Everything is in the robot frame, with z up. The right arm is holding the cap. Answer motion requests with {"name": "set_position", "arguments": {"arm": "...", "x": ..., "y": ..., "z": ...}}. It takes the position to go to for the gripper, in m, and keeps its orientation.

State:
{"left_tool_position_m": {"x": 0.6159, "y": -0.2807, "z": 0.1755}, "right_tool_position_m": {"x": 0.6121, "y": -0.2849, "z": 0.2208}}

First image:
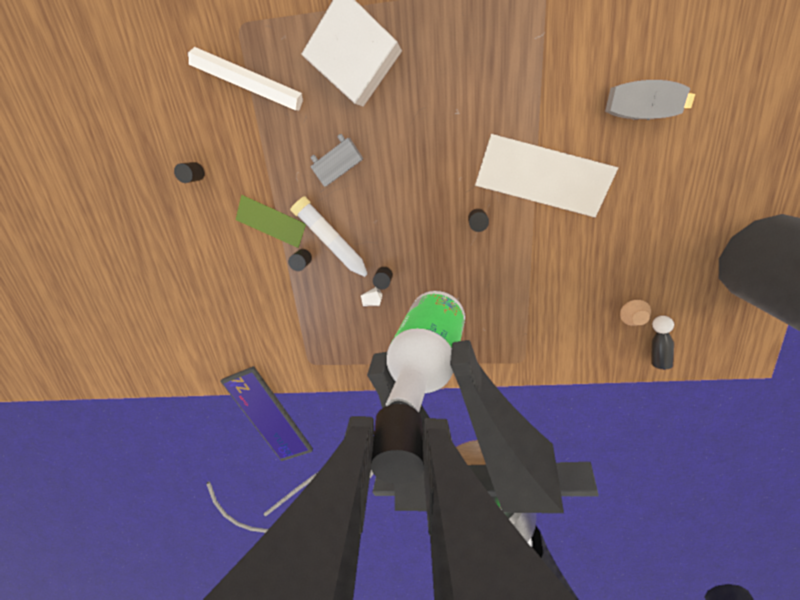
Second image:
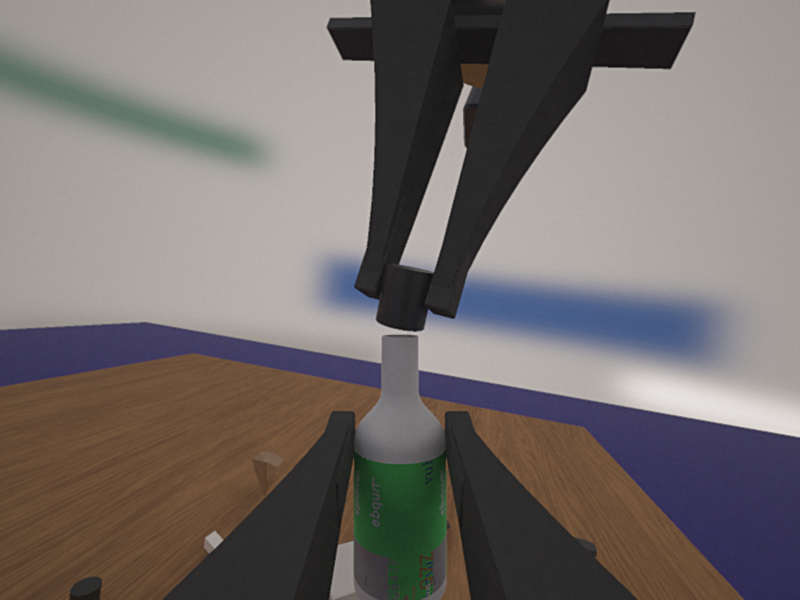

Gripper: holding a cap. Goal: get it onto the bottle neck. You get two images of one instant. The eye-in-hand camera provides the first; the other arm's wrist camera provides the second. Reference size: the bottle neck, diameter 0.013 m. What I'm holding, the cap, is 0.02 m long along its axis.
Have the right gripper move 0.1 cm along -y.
{"name": "set_position", "arguments": {"arm": "right", "x": 0.6121, "y": -0.2859, "z": 0.2208}}
